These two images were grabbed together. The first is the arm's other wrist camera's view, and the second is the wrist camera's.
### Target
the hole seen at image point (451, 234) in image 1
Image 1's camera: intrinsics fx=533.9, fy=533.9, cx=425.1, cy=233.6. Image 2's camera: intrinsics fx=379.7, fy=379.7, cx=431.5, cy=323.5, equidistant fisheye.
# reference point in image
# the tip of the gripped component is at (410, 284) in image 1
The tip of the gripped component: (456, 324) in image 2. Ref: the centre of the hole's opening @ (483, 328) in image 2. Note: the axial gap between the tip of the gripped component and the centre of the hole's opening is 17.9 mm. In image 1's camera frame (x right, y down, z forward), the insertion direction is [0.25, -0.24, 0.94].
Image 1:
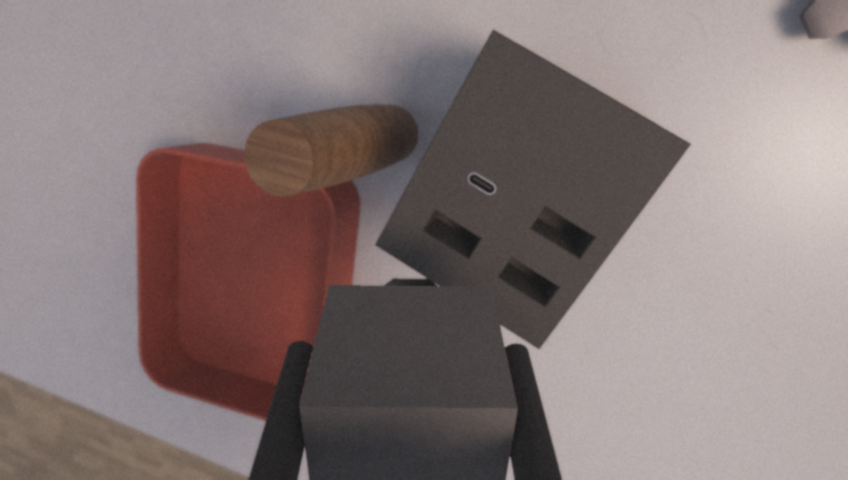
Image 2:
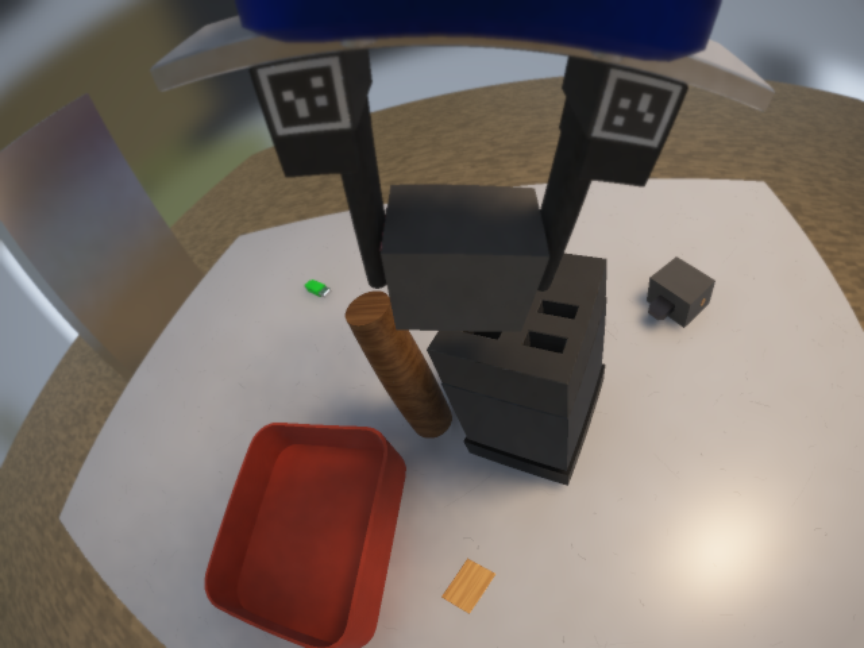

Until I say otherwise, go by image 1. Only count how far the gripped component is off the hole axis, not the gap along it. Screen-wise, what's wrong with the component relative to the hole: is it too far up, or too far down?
It's too far down on the screen.
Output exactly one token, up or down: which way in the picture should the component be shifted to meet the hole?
up
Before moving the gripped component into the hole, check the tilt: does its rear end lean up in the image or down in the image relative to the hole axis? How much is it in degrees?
Down, 15°
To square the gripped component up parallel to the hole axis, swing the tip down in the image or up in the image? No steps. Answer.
Down
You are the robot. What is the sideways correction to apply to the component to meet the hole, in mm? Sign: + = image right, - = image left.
+8.6 mm
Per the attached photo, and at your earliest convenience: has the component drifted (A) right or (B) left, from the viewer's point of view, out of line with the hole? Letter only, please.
B
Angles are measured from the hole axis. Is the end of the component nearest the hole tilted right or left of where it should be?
left
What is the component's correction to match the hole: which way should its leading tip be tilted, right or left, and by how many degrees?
Right, 15 degrees
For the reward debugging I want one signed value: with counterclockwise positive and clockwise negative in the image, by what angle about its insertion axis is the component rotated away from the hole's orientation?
26°
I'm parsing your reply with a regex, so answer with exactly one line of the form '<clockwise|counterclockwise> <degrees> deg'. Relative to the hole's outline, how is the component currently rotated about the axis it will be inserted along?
counterclockwise 26 deg
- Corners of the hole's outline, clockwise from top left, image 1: (434, 209), (480, 238), (468, 258), (422, 230)
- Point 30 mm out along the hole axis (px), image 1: (428, 261)
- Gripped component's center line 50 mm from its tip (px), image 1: (408, 414)
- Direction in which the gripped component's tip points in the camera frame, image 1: [-0.02, -0.50, 0.87]
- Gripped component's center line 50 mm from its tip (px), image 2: (463, 240)
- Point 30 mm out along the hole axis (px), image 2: (468, 278)
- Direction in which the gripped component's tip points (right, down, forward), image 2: [0.02, 0.48, 0.88]
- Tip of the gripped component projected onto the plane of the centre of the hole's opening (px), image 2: (466, 351)
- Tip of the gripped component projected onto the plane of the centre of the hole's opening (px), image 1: (425, 266)
